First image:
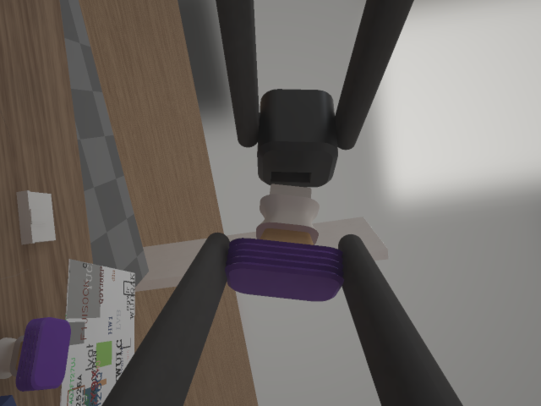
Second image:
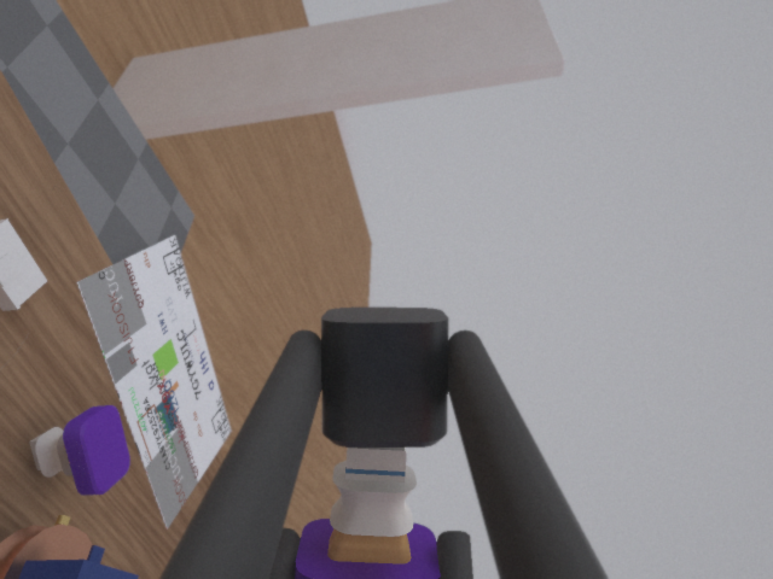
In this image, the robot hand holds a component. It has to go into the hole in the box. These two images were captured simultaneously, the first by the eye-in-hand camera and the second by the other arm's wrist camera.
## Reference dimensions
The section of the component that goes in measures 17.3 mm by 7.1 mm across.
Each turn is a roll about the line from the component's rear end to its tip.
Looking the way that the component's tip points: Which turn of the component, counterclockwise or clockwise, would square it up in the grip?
Counterclockwise
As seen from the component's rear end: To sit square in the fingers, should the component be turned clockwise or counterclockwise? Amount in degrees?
4° counterclockwise
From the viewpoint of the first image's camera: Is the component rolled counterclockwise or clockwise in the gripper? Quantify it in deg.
4° clockwise
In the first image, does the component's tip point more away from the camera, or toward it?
Away
